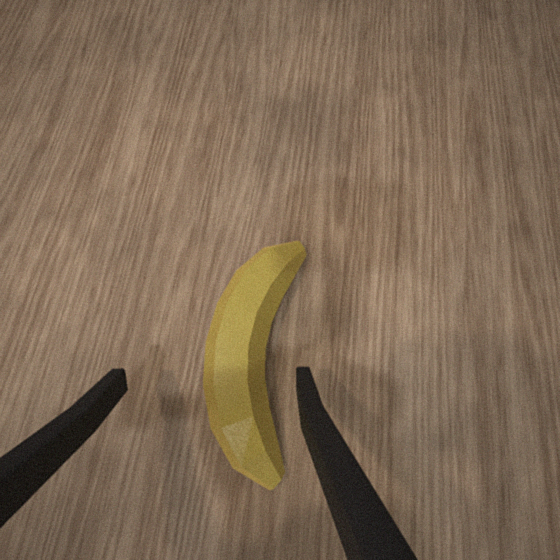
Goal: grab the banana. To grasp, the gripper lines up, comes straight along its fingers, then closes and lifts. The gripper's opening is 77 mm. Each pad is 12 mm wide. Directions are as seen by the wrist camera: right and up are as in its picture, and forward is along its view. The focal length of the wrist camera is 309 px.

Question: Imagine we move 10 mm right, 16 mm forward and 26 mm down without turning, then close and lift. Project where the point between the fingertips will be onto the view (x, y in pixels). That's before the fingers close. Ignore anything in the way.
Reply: (238, 421)

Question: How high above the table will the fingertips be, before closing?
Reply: 9 mm

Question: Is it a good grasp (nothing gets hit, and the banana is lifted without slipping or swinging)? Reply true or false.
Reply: true
